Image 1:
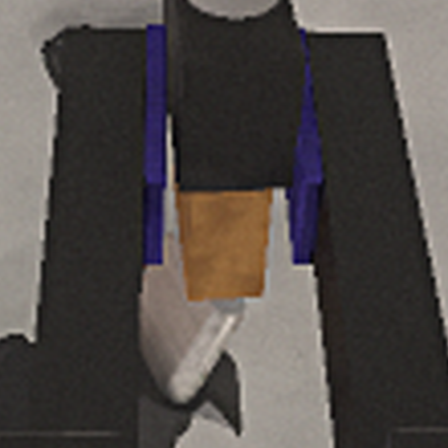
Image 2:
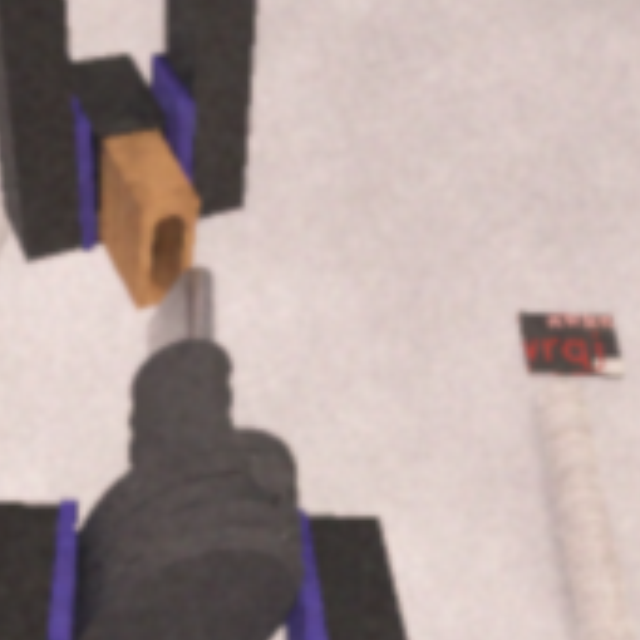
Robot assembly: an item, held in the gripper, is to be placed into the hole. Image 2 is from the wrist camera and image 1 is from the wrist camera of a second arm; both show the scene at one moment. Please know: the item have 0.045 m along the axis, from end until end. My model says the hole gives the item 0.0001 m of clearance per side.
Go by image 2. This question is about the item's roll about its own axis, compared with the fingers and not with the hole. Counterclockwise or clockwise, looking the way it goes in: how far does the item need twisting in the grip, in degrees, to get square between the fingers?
counterclockwise, 23 degrees

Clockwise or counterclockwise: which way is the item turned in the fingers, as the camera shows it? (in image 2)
clockwise

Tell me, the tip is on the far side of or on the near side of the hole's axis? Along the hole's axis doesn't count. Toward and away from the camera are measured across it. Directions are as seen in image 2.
far side

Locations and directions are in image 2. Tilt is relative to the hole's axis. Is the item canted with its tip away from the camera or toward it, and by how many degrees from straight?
Tip away from the camera, 8°

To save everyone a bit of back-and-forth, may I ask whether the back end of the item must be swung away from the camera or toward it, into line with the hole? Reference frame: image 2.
Away

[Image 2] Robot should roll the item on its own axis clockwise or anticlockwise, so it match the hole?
anticlockwise

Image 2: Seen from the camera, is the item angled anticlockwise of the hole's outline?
No

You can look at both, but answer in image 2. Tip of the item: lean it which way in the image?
Left
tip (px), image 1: (208, 266)
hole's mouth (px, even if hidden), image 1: (216, 237)
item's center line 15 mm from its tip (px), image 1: (149, 365)
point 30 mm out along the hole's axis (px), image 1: (202, 446)
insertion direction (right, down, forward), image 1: [0.08, -0.86, -0.51]
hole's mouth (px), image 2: (166, 257)
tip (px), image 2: (180, 300)
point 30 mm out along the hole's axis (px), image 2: (267, 440)
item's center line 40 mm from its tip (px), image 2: (180, 589)
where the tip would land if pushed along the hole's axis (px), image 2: (164, 268)
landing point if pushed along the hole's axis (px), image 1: (211, 224)
